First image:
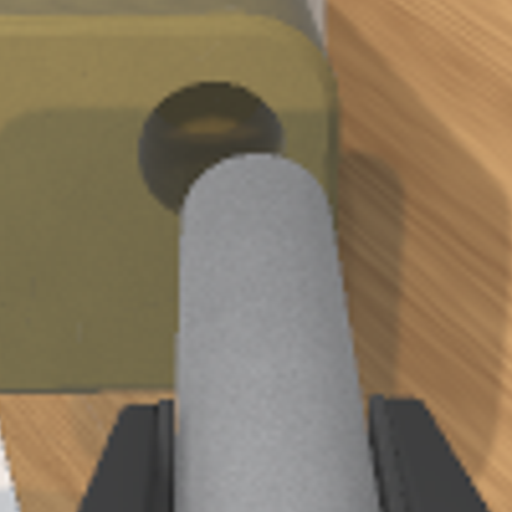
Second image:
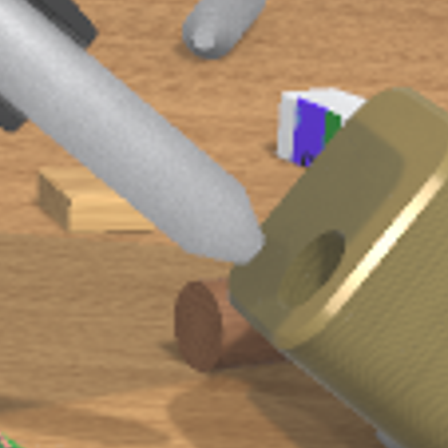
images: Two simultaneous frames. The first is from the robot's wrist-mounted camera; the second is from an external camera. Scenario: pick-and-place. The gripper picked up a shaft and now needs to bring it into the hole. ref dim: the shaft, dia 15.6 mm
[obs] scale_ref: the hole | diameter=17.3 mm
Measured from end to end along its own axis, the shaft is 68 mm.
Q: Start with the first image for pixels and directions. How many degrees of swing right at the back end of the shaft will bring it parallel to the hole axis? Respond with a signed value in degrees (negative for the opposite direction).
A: 2
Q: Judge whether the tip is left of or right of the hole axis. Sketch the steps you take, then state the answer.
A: Tip at [253, 182], hole at [212, 153]
Gap along the axis ≈ 11.6 mm
Pushed straight in, it lands at [248, 148]
Its miss has a component of 36.1 px right
Scale that way ≈ 8.62 px/mm
Offset = 36.1 / 8.62 = 4.2 mm
=> Right
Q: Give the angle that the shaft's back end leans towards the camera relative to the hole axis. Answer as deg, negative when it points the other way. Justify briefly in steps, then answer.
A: If it were straight, the shaft would be seen about 20° from end-on
It's seen about 26° from end-on
Its back end leans 26 - 20 = 6° away from the camera, so its tip points towards the camera
=> -6
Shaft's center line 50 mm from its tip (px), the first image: [272, 458]
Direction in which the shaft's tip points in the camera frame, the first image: [-0.01, -0.51, 0.86]
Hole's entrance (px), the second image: [311, 269]
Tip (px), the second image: [252, 251]
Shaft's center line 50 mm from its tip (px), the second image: [45, 75]
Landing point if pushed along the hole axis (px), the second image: [298, 287]
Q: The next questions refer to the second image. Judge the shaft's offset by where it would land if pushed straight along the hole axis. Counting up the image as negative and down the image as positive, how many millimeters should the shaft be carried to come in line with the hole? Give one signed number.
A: -4.2 mm
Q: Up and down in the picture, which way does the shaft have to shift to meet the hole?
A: Up
